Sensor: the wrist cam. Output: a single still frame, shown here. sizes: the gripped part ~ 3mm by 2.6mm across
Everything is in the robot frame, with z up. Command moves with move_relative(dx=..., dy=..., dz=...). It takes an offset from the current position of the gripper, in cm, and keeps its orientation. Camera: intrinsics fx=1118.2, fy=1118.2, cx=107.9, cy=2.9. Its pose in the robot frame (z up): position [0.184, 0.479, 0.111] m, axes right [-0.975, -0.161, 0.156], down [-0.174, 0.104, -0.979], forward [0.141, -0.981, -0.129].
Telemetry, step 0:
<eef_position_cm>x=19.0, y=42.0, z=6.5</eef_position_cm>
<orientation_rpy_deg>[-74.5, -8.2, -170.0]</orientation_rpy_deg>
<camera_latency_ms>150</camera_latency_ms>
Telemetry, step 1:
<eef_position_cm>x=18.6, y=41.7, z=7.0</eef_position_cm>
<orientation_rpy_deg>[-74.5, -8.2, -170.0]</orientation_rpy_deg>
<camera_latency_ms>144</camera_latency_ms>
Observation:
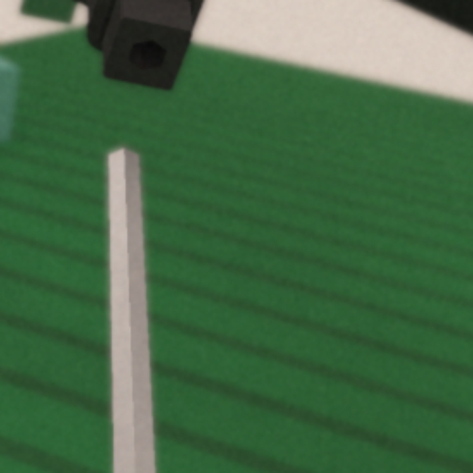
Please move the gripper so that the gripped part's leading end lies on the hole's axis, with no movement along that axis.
move_relative(dx=-0.2, dy=0.3, dz=0.6)
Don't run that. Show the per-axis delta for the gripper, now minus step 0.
x=-0.4, y=-0.3, z=0.5
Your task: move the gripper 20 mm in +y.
move_relative(dx=0.0, dy=2.0, dz=0.0)
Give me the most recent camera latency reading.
144 ms
